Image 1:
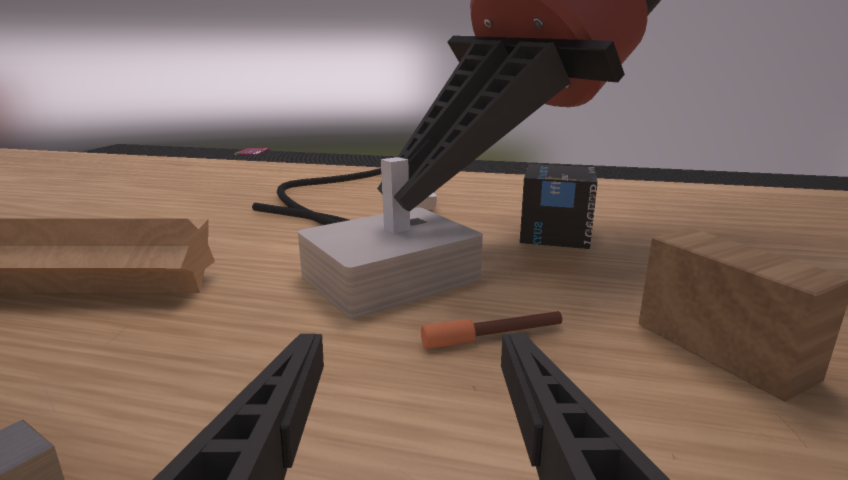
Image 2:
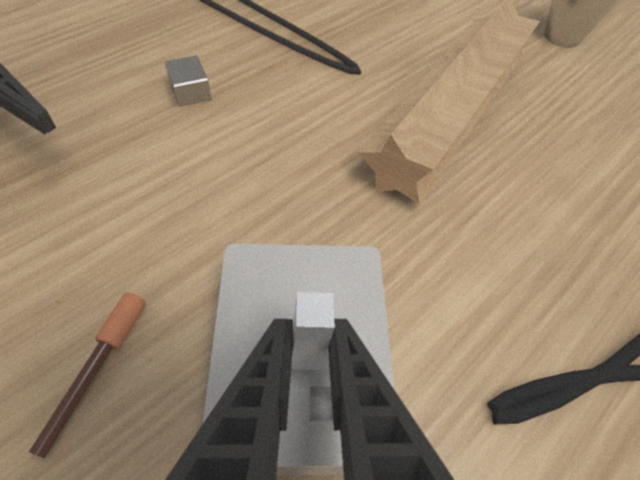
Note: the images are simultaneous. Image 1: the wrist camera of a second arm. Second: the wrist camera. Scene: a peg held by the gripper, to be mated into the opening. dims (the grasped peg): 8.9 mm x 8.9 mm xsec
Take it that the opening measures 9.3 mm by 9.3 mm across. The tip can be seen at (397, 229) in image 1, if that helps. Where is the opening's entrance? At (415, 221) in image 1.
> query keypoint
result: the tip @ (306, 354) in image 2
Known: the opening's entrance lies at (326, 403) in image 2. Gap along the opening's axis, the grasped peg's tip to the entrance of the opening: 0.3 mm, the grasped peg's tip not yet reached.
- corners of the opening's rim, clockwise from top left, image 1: (402, 220), (417, 217), (428, 222), (412, 225)
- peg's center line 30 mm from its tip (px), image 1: (394, 165)
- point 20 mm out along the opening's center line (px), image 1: (414, 181)
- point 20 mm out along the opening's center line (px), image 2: (332, 383)
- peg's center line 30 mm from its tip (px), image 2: (314, 314)
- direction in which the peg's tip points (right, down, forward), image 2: [-0.09, 0.55, 0.83]
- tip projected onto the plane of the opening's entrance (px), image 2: (306, 355)
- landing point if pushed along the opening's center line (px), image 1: (397, 230)

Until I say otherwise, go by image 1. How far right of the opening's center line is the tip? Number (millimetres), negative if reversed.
-9

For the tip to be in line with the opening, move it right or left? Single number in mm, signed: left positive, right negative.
-9

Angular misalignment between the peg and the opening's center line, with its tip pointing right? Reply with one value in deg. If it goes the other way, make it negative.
1

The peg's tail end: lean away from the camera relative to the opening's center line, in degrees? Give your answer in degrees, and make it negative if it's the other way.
2

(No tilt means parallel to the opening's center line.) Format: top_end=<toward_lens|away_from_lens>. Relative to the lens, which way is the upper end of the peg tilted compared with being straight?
top_end=away_from_lens

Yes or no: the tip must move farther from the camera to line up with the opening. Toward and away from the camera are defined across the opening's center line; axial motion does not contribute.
yes

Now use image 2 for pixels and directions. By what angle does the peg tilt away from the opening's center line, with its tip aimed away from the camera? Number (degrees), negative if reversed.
0

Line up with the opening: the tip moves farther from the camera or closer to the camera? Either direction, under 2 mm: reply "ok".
closer

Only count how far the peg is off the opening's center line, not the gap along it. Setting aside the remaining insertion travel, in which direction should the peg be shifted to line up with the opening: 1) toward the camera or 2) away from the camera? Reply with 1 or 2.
1
